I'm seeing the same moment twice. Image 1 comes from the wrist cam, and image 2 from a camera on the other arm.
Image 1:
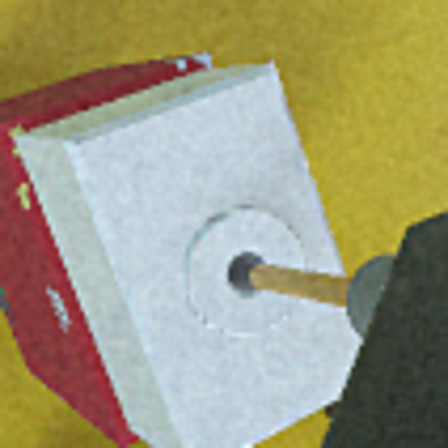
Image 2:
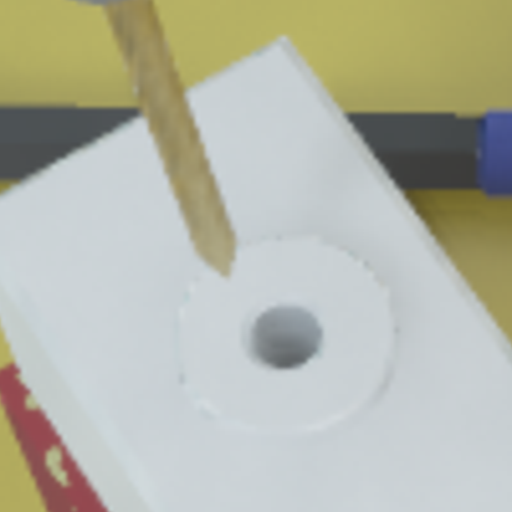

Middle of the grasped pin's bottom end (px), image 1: (250, 274)
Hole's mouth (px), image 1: (249, 272)
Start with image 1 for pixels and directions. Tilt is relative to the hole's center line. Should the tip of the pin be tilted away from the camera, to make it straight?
No
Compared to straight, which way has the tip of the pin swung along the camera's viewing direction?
Away from the camera
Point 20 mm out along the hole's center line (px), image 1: (310, 290)
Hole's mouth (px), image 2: (285, 332)
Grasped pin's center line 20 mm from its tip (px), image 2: (175, 133)
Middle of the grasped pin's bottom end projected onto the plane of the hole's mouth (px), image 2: (240, 330)
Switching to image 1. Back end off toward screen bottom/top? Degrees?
Toward screen top, 2°
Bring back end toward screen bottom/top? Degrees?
Toward screen bottom, 2°
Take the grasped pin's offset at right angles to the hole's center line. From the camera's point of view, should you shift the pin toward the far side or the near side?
The far side
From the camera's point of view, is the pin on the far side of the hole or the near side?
The near side
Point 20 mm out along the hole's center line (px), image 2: (256, 205)
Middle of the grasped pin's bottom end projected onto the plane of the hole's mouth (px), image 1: (226, 267)
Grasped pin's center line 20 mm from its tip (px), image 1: (307, 285)
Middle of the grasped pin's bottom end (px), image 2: (227, 277)
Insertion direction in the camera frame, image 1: [-0.56, -0.03, 0.83]
